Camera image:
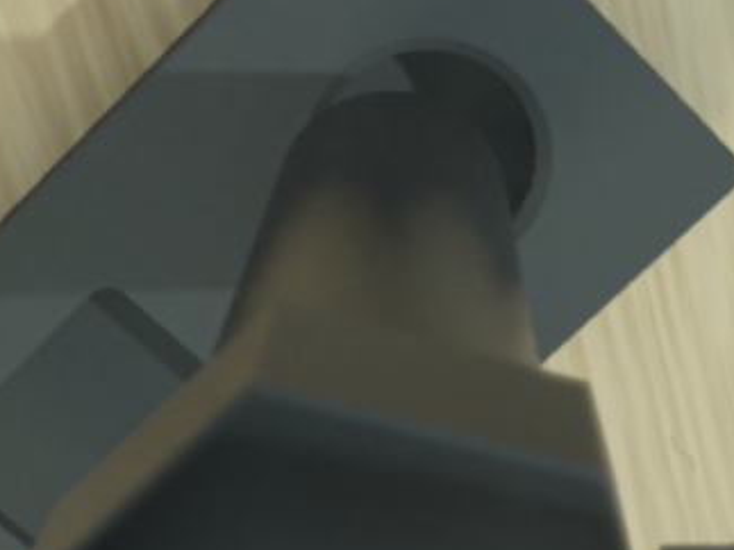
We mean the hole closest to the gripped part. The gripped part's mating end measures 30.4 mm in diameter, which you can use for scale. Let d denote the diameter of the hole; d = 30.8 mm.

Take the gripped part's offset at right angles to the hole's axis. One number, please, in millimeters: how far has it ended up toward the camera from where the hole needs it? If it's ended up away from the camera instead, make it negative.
-2.1 mm

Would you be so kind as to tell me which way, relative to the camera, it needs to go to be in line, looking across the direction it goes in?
Toward the camera

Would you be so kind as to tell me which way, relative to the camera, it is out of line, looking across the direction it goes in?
Away from the camera

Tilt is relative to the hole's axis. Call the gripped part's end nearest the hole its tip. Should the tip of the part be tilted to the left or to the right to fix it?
The tip should be tilted to the left.

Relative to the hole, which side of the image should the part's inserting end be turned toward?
Left

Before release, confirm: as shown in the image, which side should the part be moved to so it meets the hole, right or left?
Right
